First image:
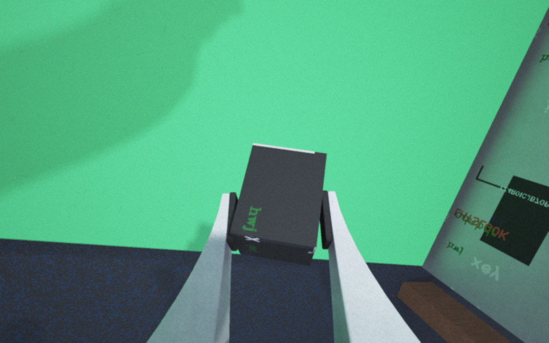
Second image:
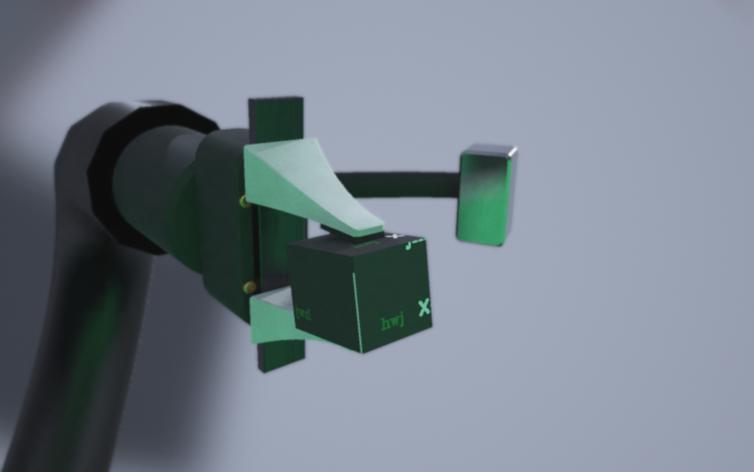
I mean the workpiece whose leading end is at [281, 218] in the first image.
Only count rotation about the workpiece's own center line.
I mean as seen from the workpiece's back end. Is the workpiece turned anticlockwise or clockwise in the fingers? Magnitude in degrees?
11° clockwise
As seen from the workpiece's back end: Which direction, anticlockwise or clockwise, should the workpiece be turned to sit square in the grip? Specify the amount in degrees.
11° anticlockwise
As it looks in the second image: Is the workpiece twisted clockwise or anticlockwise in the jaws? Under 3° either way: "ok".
Anticlockwise
